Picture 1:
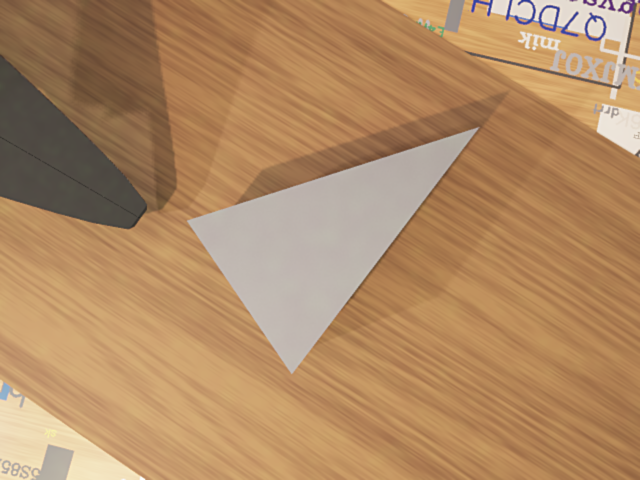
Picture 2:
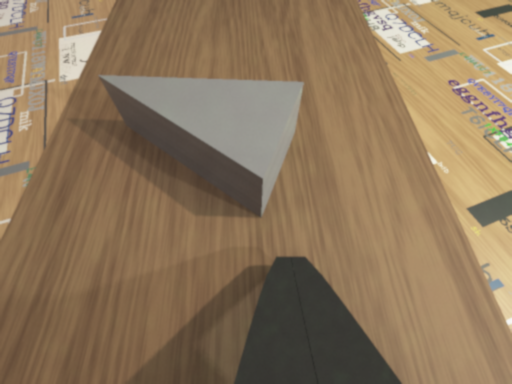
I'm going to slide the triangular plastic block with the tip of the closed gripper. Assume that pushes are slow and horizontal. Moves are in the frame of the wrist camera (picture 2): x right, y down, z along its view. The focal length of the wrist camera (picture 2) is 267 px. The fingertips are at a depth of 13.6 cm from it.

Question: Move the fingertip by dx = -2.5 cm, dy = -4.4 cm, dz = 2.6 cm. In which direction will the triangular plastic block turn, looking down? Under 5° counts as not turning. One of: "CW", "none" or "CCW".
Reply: none
